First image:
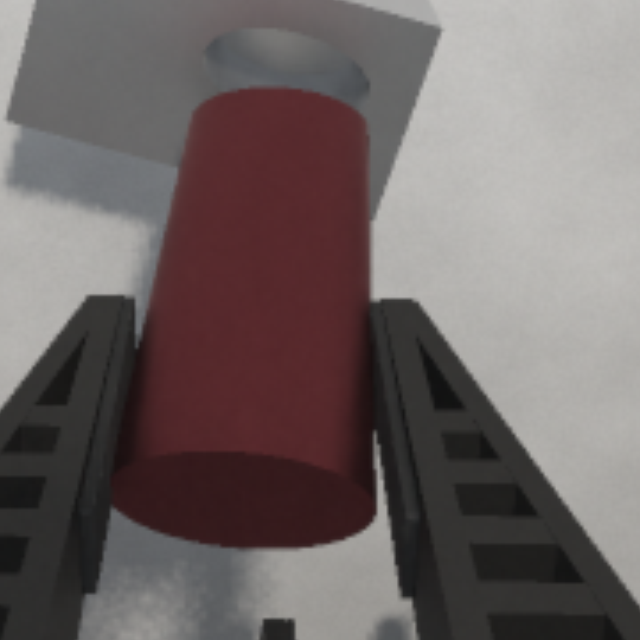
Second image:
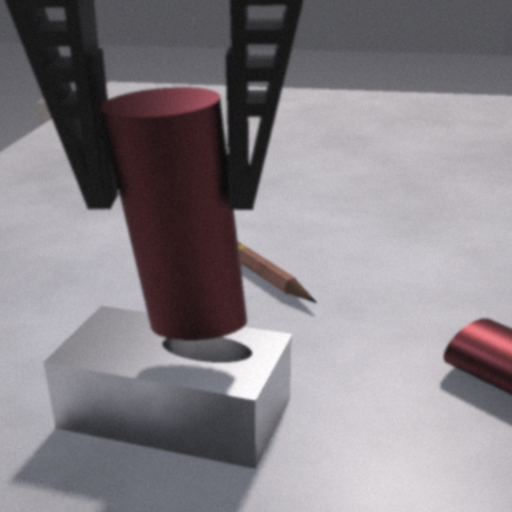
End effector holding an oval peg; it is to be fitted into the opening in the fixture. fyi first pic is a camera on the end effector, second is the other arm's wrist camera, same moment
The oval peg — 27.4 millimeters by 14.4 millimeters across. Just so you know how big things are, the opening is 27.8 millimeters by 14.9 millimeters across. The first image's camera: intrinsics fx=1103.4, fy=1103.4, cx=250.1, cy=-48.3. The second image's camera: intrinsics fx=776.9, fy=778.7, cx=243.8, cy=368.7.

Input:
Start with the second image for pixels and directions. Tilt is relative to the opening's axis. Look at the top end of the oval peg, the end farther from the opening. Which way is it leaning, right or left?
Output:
Left

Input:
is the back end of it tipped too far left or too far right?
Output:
left

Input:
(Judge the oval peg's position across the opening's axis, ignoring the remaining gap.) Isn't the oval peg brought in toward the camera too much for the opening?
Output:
Yes

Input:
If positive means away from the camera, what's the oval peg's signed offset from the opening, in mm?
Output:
-4 mm

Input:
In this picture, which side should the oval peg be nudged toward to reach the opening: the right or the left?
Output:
It should be nudged toward the right.

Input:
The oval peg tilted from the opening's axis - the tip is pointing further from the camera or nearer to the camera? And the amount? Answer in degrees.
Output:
11° further

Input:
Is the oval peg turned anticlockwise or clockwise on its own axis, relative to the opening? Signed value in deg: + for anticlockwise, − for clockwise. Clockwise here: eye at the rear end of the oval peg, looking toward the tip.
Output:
16

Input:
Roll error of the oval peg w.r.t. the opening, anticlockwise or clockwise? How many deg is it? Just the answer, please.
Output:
16° anticlockwise
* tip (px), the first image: x=278, y=126
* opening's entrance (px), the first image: x=287, y=75
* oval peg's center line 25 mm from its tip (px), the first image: x=267, y=237
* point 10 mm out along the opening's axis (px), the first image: x=288, y=100
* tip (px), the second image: x=198, y=323
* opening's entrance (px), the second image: x=206, y=348
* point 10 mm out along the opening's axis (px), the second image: x=205, y=317
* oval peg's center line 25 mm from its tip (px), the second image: x=185, y=249
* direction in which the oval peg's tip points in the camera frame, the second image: [0.10, 0.72, 0.69]
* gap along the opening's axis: 11 mm
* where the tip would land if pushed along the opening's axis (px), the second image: x=200, y=355
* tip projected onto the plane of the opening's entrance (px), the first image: x=277, y=99

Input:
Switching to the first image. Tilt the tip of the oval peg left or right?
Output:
Left

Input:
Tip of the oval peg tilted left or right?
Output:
Right
